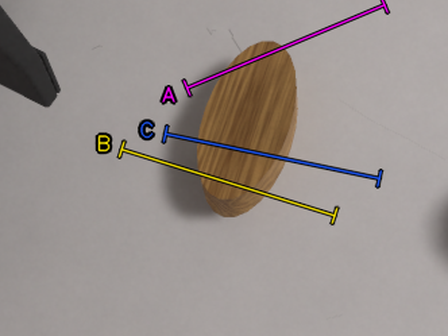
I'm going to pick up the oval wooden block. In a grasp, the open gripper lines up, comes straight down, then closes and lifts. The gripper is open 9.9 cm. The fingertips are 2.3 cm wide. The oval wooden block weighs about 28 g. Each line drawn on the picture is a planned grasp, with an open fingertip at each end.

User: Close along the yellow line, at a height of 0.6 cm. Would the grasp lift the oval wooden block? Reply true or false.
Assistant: true
